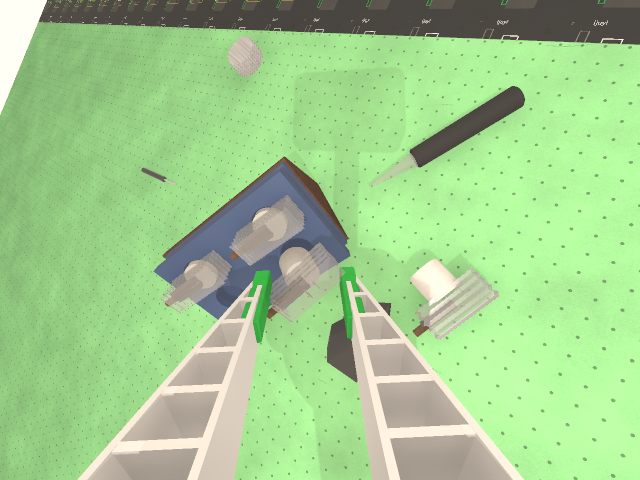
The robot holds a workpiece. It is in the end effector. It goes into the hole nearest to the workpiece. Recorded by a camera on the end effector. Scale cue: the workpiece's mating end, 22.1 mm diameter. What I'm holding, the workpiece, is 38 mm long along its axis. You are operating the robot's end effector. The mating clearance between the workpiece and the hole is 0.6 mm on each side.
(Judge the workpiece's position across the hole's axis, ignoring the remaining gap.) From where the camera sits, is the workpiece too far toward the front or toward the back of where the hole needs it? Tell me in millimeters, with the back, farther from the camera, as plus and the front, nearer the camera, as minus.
+2.9 mm
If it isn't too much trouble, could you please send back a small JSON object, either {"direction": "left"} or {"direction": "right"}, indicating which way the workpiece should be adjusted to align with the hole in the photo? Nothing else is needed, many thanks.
{"direction": "right"}
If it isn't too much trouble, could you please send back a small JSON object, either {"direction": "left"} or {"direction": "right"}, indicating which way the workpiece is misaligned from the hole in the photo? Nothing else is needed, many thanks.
{"direction": "left"}
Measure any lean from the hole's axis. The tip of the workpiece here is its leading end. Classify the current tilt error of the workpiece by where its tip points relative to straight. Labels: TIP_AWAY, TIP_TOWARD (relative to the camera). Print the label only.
TIP_AWAY
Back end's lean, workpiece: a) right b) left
a
